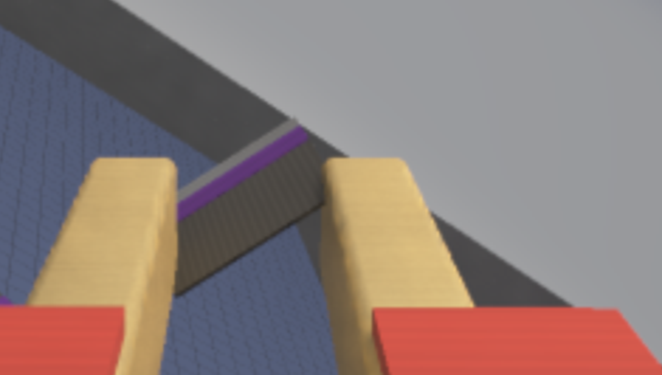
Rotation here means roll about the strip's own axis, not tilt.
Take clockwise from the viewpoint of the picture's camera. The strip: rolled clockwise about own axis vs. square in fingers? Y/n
no

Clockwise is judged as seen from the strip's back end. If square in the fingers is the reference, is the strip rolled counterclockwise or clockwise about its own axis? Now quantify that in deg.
counterclockwise, 31°

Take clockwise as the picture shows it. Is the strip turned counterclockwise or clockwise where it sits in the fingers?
counterclockwise

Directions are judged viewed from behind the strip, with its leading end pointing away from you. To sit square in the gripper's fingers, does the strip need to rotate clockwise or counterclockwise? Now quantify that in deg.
clockwise, 31°
